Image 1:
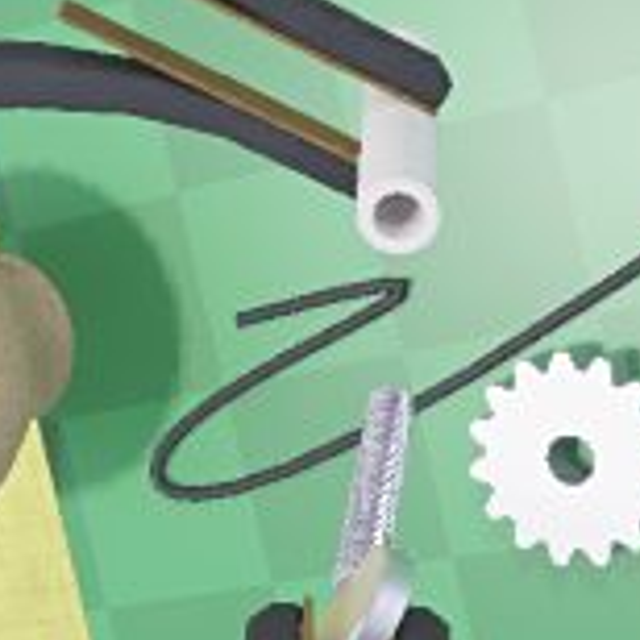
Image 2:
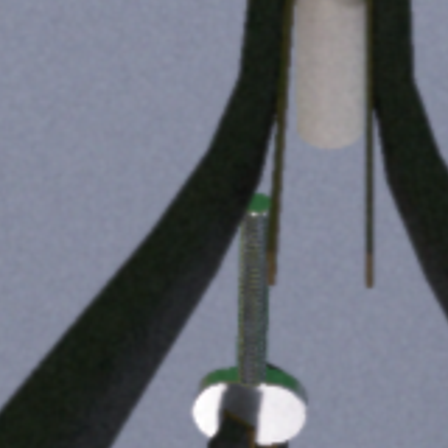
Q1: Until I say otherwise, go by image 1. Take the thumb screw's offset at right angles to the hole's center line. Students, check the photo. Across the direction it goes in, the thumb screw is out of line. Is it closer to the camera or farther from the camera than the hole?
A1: Farther

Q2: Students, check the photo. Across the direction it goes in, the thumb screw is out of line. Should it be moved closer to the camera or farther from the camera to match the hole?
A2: Closer

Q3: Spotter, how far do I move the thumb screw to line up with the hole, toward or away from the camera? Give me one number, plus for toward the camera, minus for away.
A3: +10 mm

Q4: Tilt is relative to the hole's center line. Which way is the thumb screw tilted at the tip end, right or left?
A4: Right

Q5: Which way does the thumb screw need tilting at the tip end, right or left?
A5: Left
